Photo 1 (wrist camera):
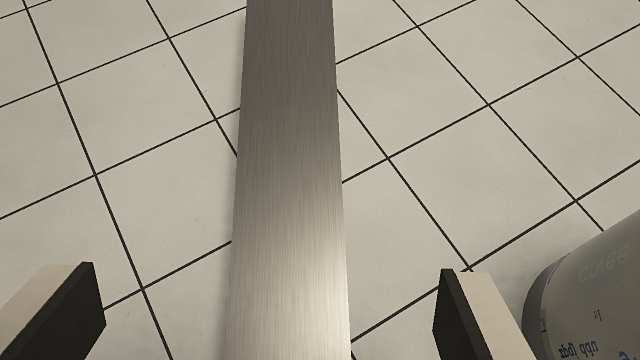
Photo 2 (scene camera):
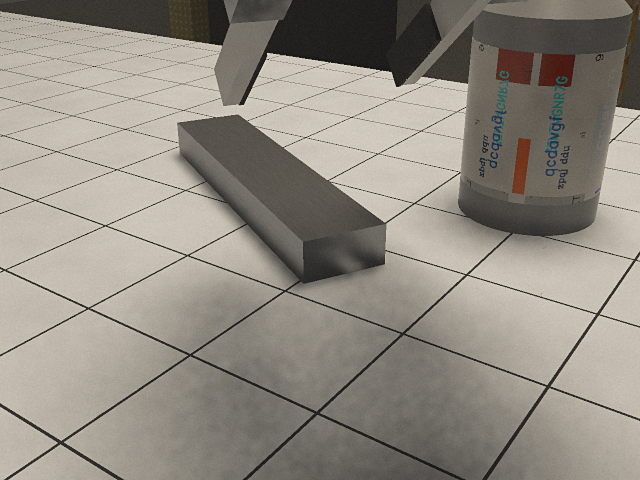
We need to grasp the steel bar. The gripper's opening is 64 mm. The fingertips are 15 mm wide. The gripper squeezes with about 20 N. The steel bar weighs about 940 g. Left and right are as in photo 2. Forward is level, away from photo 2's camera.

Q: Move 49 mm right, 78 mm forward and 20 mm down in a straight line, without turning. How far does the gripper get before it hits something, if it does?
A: About 47 mm
